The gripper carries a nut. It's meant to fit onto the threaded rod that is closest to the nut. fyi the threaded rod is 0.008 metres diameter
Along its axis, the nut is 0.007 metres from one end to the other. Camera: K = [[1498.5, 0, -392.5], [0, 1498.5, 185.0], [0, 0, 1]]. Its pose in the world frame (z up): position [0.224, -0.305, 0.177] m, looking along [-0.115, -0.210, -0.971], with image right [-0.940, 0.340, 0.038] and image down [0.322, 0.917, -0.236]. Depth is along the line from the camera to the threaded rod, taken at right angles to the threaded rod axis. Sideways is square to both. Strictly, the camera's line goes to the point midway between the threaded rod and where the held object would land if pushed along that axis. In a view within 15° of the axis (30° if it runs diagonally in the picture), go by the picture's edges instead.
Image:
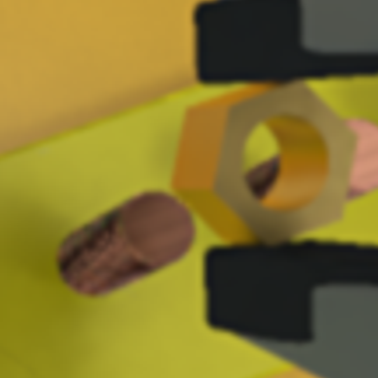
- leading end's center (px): (238, 162)
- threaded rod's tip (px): (158, 226)
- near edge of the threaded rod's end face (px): (126, 244)
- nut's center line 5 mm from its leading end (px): (273, 162)
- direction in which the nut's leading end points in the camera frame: [-0.19, -0.02, 0.98]
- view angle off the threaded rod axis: 25.3°
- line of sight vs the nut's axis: 33.8°
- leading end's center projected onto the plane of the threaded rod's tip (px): (172, 199)

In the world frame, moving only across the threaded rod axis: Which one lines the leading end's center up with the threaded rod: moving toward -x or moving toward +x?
+x

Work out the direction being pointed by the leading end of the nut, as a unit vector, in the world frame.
[0.06, -0.29, -0.95]

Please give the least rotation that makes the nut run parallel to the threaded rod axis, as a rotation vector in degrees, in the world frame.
[17, 3, 0]

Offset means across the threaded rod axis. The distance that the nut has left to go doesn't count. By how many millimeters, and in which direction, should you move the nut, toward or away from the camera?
2.8 mm toward the camera

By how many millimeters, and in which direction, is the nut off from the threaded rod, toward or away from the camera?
2.8 mm away from the camera

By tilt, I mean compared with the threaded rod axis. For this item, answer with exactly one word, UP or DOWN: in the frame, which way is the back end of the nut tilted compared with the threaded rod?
DOWN

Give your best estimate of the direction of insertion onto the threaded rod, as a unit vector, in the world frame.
[0.00, 0.00, -1.00]

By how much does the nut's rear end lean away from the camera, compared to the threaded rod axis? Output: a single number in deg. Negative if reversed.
1.0

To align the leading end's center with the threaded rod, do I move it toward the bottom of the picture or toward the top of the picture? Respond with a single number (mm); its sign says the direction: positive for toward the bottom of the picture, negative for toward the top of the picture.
1.7

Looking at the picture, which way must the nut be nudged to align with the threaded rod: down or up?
Down
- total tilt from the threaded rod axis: 17.3°
